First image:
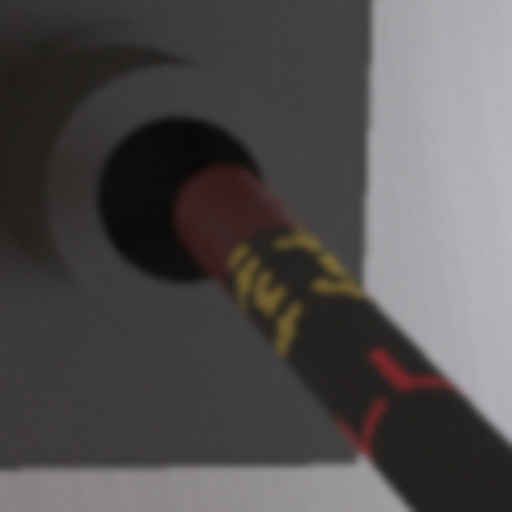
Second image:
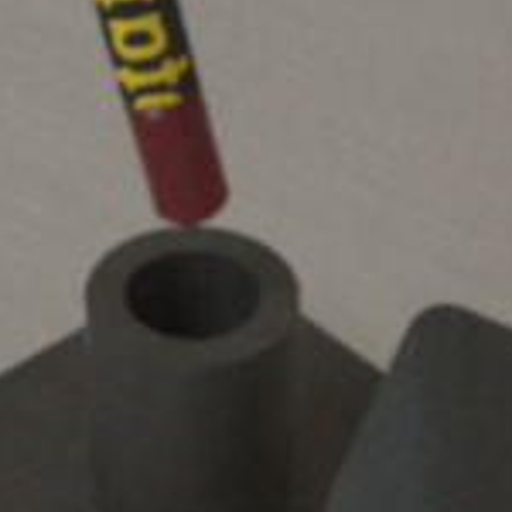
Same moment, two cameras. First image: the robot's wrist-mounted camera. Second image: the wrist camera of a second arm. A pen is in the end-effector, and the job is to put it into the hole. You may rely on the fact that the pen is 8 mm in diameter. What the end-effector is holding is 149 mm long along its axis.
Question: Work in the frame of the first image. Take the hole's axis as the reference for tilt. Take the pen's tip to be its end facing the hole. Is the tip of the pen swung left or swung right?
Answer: It's swung left.
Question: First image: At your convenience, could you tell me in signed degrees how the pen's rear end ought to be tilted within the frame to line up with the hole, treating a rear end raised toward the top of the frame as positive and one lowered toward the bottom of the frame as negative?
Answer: +13°
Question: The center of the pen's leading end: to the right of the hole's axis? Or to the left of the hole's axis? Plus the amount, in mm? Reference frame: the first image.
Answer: Right, 0.8 mm
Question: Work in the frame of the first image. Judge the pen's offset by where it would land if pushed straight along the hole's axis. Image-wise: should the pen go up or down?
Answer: Down
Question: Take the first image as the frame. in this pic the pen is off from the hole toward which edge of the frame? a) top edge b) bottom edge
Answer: a
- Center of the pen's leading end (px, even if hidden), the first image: (219, 209)
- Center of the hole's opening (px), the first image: (183, 200)
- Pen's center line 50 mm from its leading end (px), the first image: (453, 468)
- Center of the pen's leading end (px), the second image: (194, 208)
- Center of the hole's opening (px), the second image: (193, 294)
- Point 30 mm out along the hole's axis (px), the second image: (193, 62)
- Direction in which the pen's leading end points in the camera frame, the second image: [0.20, 0.74, 0.64]
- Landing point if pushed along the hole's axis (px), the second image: (193, 301)
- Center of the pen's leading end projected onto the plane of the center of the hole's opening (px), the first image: (191, 190)
